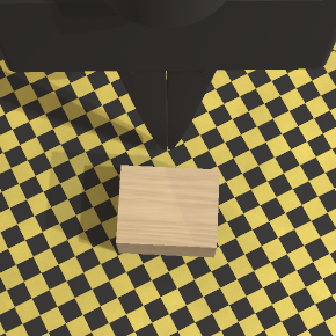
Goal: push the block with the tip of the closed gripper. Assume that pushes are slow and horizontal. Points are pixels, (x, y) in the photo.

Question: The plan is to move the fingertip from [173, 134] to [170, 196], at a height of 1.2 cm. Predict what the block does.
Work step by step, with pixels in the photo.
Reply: In the photo, it goes mostly down.
The center of mass is at [168, 212].
The push's line passes through the center of mass.
Pushing down, through the center of mass, slides it with almost no turn.
Answer: It slides along with almost no turn.
